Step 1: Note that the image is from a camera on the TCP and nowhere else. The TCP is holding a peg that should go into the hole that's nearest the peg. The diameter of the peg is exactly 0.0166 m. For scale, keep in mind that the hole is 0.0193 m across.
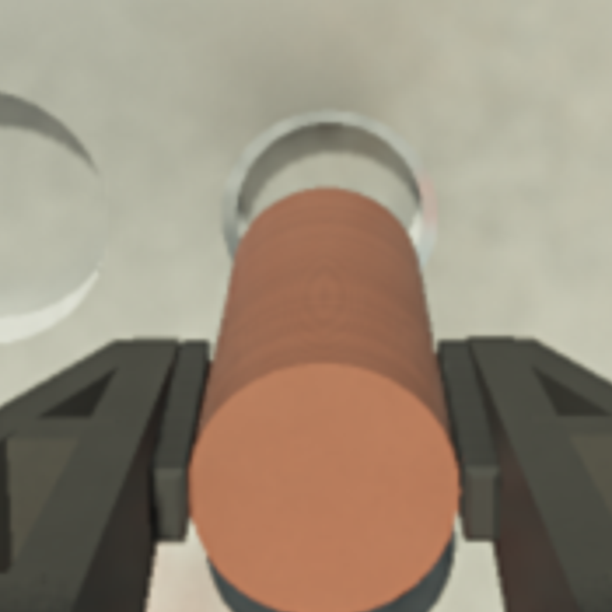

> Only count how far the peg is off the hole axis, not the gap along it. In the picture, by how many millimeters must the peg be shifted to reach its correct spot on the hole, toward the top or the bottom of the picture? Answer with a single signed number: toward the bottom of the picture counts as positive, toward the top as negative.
+1.2 mm
